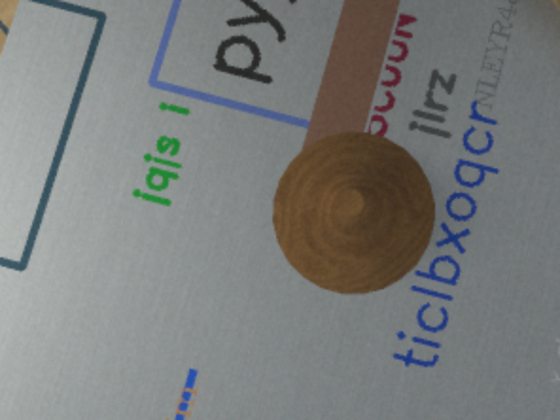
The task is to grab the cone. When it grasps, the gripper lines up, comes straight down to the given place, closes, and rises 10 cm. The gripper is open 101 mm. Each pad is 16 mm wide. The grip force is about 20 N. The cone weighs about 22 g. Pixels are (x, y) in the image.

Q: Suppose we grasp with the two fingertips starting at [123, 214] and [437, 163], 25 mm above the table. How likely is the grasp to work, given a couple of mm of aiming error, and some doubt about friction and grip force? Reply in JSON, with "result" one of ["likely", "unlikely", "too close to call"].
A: {"result": "too close to call"}
